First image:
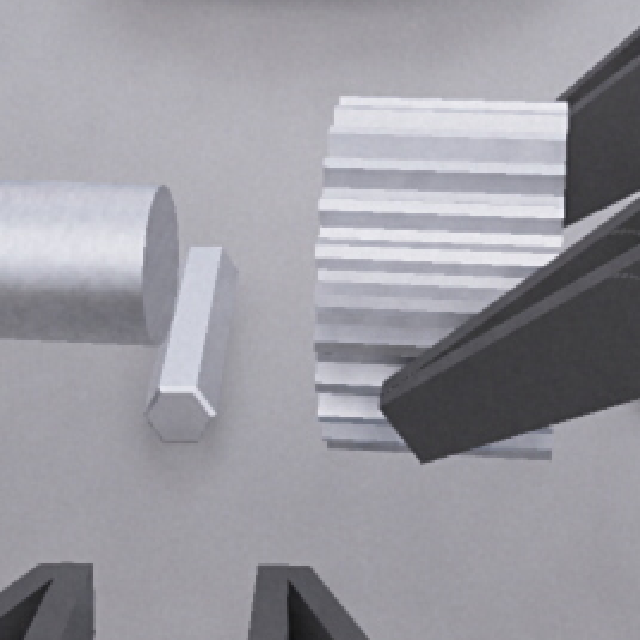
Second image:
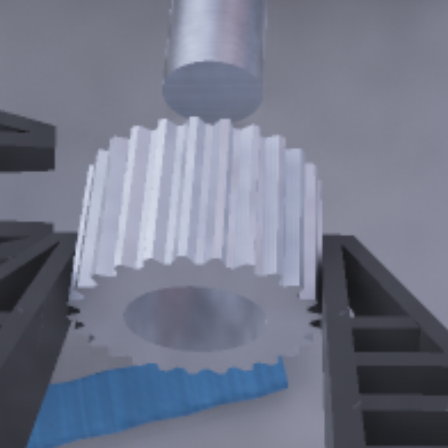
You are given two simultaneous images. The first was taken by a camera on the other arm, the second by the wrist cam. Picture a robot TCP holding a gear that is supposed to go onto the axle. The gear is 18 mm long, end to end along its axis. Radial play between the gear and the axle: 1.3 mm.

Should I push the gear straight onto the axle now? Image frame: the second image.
Yes. It's lined up and straight, so slide it straight on.
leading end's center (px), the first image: (338, 273)
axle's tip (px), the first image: (161, 265)
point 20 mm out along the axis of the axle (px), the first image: (407, 275)
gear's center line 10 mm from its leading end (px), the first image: (463, 278)
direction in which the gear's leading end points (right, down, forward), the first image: [-0.99, -0.05, 0.12]
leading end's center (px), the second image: (205, 187)
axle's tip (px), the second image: (212, 93)
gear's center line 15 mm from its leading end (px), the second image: (197, 299)
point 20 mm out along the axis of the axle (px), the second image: (202, 227)
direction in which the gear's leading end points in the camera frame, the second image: [0.00, -0.78, 0.62]
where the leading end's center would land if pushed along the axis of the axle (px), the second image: (212, 93)
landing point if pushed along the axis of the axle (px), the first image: (161, 265)
